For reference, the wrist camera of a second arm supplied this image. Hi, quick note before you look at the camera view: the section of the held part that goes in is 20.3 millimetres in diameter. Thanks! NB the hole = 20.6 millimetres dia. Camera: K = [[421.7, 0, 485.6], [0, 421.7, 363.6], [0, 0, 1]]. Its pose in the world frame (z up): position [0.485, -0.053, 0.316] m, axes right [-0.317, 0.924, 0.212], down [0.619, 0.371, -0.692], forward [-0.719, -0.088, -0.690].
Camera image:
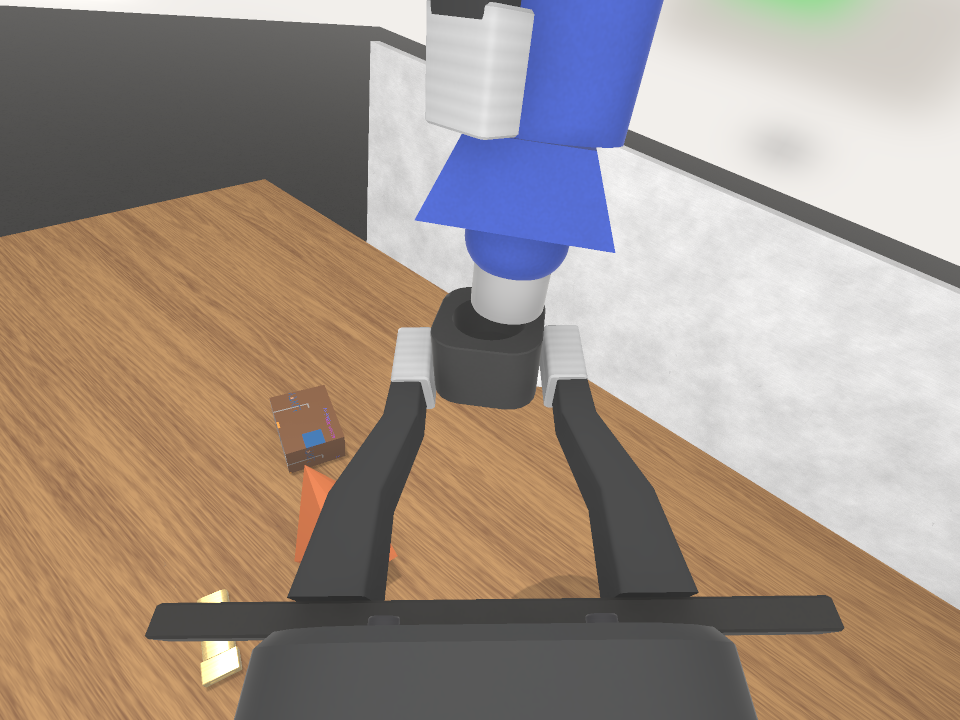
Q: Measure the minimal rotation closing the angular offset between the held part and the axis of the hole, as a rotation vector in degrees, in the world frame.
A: [4, 4, 1]
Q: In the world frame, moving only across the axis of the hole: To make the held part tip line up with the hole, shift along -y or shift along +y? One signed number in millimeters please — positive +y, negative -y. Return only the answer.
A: -3
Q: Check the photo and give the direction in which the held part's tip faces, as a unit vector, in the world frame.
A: [0.07, 0.14, -0.99]
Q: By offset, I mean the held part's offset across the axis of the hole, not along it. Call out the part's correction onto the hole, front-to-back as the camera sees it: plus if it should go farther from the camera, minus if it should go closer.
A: -4 mm
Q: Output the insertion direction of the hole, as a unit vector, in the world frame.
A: [0.00, 0.20, -0.98]
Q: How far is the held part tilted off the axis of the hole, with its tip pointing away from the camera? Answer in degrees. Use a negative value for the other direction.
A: -3.1
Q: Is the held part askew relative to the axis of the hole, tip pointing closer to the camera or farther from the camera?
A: Closer
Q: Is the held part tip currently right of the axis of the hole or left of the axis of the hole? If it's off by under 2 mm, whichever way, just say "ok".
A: Right
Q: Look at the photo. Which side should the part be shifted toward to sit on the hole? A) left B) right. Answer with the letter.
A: A
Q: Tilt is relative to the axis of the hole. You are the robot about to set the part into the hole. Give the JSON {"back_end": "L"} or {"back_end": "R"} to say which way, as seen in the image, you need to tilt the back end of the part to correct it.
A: {"back_end": "L"}
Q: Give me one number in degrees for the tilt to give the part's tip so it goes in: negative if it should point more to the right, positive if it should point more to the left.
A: -4.7°
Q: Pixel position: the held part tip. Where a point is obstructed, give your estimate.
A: [506, 305]
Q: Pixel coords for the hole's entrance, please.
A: [490, 317]
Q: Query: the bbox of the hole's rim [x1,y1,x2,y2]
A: [452, 296, 527, 340]
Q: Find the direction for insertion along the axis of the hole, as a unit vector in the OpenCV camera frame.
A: [-0.02, 0.75, 0.66]
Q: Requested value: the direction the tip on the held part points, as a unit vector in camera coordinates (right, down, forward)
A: [-0.10, 0.78, 0.62]
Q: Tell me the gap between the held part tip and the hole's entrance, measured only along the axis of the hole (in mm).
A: 1 mm
